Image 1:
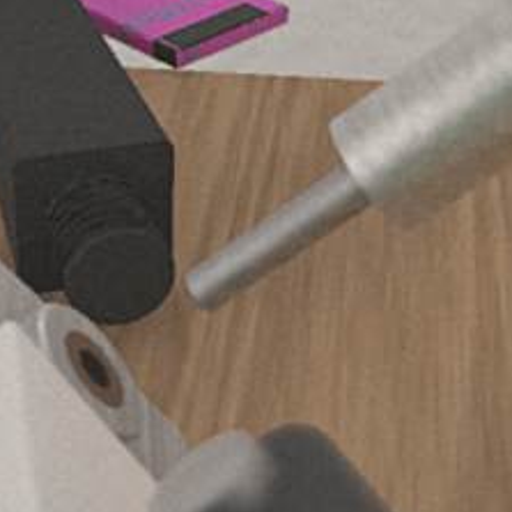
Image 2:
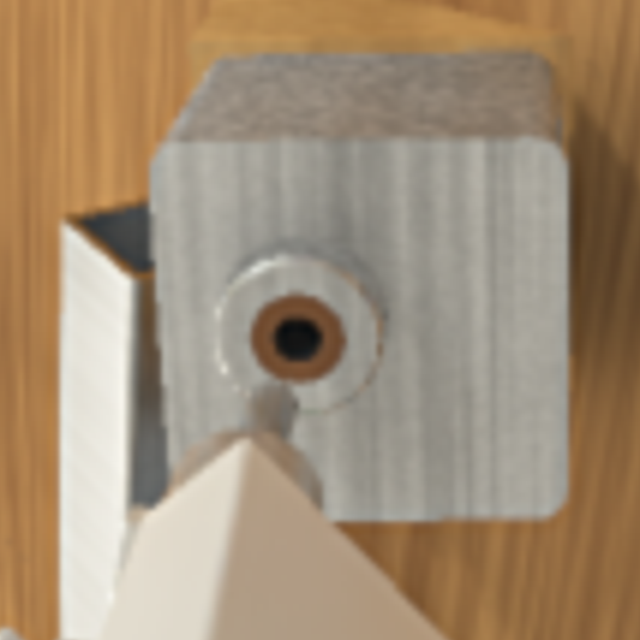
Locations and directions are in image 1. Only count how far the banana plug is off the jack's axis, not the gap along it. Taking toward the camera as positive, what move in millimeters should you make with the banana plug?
-1.1 mm

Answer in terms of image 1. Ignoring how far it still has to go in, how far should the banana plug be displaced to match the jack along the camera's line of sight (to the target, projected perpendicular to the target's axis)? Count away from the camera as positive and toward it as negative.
+1.1 mm
